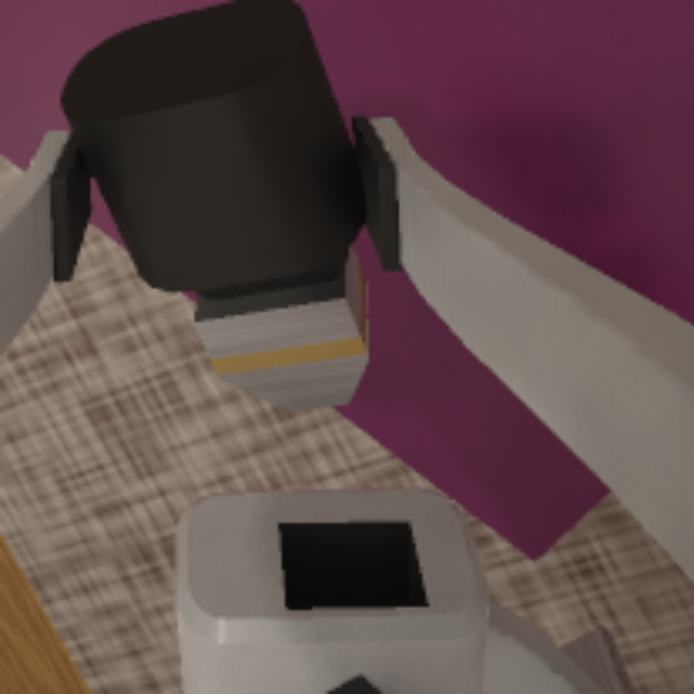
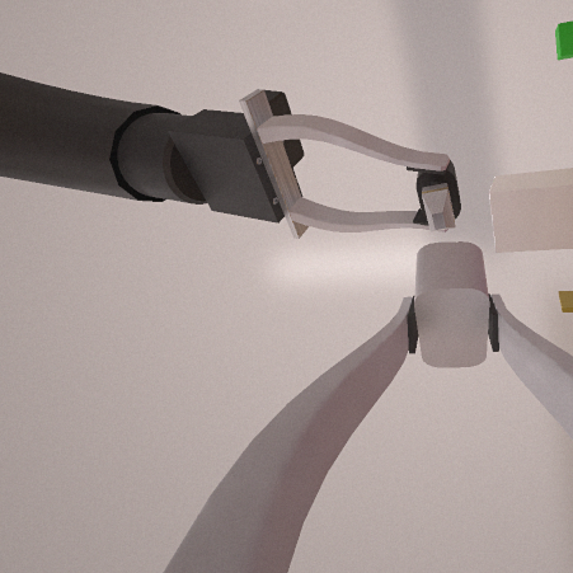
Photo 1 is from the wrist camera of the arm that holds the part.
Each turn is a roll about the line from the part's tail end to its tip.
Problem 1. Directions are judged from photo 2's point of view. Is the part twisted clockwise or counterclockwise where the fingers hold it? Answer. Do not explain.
Counterclockwise
